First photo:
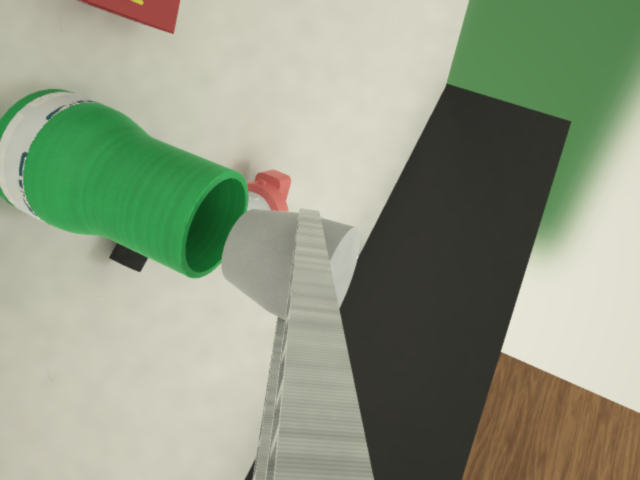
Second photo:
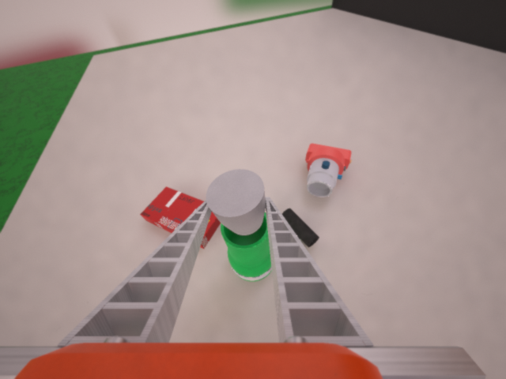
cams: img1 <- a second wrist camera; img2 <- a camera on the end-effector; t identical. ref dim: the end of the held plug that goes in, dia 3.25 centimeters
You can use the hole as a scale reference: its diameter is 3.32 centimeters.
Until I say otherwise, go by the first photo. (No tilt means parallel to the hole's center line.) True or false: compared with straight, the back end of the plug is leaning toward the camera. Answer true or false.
true
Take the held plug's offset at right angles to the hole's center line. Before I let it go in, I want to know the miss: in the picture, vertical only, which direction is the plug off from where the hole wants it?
Down
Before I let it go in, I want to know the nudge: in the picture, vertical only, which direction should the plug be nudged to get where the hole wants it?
Up
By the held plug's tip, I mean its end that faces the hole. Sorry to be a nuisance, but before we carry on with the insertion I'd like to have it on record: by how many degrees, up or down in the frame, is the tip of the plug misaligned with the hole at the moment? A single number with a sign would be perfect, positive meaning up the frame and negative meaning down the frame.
-3°
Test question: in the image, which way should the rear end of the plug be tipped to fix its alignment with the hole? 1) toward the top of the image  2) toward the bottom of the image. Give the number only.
2
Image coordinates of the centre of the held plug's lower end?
(244, 245)
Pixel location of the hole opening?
(217, 226)
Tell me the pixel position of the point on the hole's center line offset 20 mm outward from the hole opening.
(270, 249)
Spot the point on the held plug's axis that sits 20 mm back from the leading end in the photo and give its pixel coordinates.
(299, 266)
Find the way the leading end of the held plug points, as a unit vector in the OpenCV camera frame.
[-0.90, -0.32, 0.30]
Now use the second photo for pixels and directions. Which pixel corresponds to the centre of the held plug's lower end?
(245, 218)
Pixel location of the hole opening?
(245, 224)
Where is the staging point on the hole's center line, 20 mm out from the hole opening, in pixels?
(241, 210)
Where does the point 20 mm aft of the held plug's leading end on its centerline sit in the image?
(239, 203)
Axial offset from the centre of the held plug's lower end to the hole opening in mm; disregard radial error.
11 mm
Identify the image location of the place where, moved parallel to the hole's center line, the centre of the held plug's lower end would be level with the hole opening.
(247, 226)
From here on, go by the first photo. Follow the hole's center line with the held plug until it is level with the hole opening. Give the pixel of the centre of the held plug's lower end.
(215, 232)
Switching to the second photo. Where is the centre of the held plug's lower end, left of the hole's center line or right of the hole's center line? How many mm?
1 mm right
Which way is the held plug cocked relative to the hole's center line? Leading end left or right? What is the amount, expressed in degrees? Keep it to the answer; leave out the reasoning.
5° right
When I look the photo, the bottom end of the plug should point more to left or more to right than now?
left
